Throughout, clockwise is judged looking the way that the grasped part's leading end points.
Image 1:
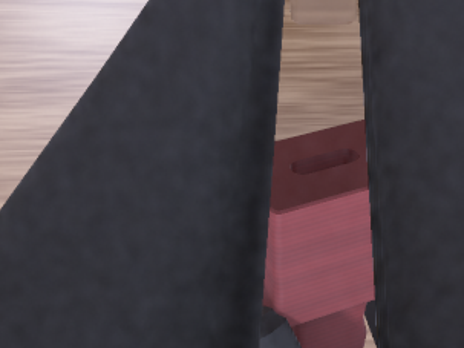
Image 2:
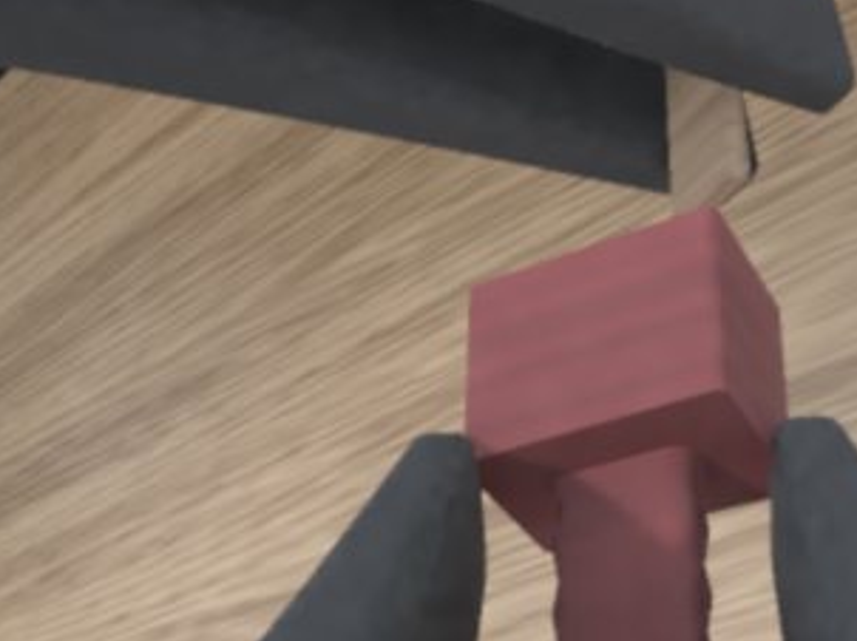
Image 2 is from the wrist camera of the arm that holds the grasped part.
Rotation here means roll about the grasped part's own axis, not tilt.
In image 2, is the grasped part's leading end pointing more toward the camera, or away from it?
Away
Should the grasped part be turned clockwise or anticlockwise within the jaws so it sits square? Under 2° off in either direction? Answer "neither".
Clockwise
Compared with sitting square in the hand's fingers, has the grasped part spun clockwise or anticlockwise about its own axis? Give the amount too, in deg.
23° anticlockwise
